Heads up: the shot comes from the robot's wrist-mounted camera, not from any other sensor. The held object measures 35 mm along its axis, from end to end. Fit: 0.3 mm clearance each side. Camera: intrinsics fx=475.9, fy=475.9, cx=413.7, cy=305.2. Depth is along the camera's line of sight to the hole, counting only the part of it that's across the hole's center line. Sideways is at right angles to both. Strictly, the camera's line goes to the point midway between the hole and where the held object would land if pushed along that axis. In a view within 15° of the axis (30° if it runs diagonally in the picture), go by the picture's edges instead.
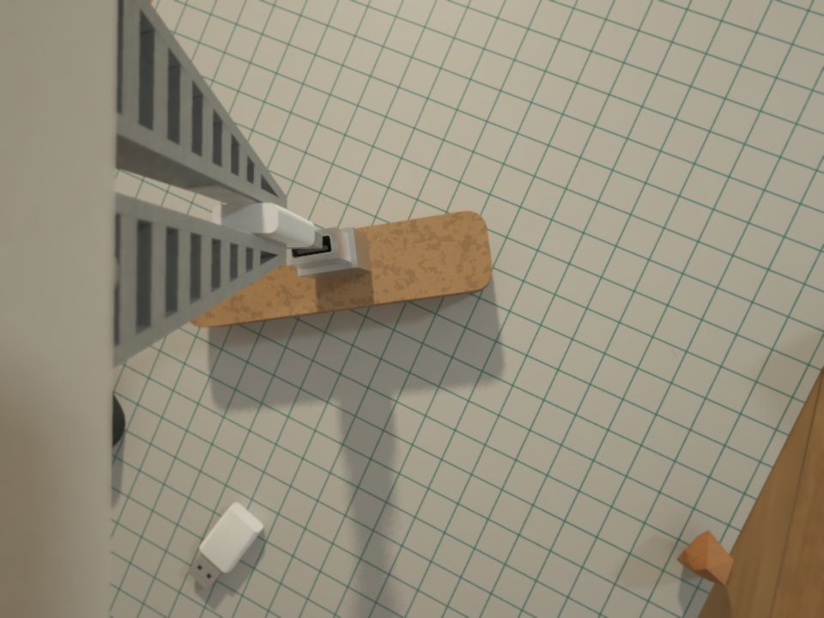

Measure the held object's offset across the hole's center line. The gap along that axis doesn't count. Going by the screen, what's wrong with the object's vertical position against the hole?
It's high
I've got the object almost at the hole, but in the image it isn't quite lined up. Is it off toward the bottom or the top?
top
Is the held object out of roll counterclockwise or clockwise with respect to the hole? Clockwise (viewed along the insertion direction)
Clockwise
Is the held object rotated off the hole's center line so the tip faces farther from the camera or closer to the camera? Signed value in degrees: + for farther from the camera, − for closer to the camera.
-1
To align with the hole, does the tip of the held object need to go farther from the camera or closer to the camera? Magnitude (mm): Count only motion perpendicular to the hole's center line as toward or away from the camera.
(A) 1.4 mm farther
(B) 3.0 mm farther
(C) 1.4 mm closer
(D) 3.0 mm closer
C
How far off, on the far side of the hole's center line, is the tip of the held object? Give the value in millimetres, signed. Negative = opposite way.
1.4
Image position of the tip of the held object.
(303,241)
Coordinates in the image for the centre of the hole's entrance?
(311,246)
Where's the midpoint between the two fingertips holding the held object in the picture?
(275,230)
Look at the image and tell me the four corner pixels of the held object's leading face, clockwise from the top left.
(284,234), (322,233), (322,248), (284,249)
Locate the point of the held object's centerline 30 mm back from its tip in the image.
(255,222)
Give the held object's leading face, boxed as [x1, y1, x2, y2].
[284, 233, 322, 249]
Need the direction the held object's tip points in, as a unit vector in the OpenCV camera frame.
[0.15, 0.02, 0.99]
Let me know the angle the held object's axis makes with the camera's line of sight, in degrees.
24°
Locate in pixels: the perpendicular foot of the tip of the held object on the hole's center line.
(306,244)
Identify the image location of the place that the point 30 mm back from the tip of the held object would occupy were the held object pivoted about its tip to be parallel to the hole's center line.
(256,223)
